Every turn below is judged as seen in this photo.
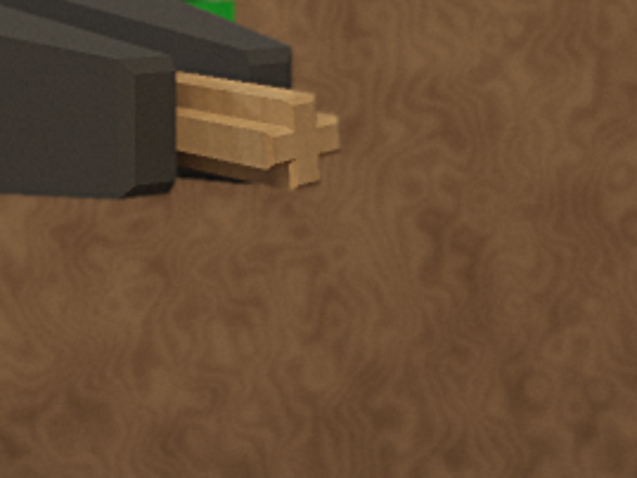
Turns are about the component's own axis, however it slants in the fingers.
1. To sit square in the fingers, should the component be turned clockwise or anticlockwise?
clockwise
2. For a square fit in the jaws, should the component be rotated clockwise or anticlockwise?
clockwise
